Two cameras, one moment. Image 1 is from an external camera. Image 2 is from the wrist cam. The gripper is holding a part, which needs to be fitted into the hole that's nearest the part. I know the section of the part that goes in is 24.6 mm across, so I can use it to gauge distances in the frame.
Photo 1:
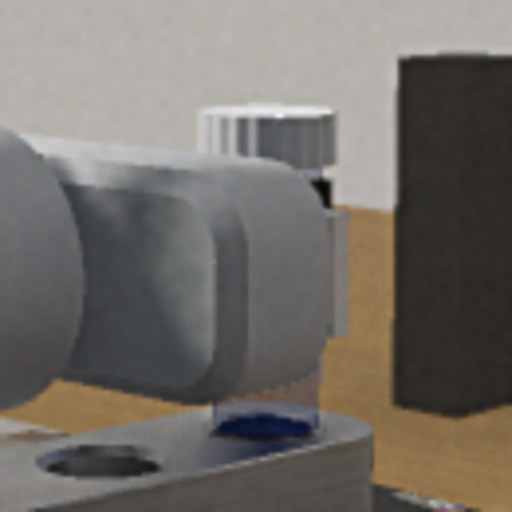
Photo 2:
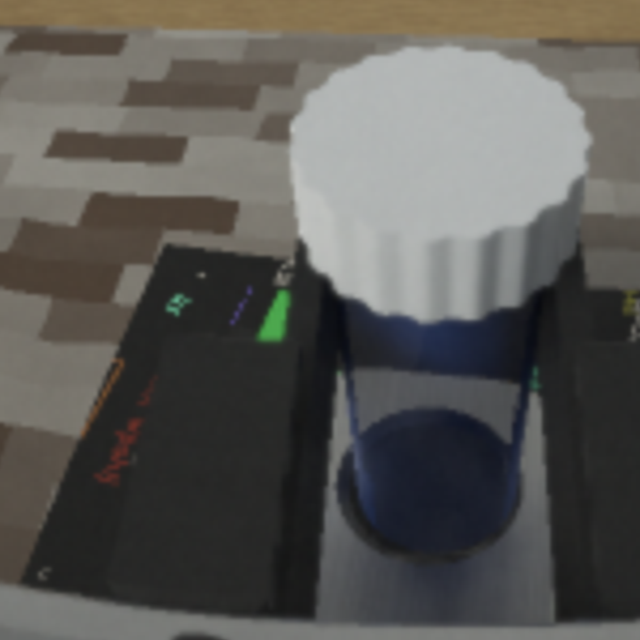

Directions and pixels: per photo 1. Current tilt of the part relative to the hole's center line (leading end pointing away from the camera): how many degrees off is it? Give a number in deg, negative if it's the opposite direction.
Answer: 0

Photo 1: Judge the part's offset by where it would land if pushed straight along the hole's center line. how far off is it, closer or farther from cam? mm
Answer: closer, 1.3 mm

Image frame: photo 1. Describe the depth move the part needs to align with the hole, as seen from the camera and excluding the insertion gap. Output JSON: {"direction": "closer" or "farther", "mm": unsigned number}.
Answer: {"direction": "farther", "mm": 1.3}

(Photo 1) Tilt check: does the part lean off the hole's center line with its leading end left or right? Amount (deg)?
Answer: 0 degrees

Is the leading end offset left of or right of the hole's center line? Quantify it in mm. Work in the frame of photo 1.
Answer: right, 0.5 mm

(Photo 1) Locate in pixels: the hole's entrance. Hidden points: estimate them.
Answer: (263, 426)

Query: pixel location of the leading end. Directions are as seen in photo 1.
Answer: (265, 427)

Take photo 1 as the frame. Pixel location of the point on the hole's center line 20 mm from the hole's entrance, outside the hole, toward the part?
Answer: (264, 341)

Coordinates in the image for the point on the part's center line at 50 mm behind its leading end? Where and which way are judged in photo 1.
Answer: (267, 210)

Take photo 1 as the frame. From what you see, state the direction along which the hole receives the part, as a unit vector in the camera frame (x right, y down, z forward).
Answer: [-0.01, 0.99, 0.17]

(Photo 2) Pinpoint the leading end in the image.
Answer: (437, 486)

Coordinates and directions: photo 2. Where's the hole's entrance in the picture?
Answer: (429, 482)

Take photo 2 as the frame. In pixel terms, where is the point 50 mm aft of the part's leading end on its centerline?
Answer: (439, 278)

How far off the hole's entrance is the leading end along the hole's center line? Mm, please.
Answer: 0.1 mm

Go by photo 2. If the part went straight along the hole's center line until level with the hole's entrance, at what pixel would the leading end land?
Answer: (437, 486)

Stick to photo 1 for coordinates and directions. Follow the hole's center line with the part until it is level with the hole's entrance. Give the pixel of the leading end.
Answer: (265, 428)

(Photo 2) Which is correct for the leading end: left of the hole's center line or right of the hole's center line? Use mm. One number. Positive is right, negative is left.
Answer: +1.2

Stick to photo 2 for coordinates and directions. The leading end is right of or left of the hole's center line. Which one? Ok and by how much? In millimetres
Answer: right, 1.2 mm
